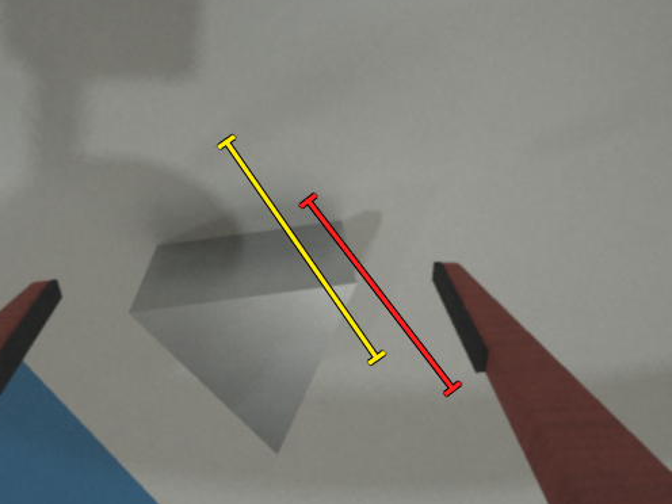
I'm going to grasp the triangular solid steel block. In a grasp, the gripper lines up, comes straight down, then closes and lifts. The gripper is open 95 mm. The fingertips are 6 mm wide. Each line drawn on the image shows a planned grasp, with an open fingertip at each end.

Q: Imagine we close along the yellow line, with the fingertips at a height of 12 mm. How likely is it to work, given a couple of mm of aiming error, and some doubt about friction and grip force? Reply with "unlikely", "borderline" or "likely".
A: unlikely
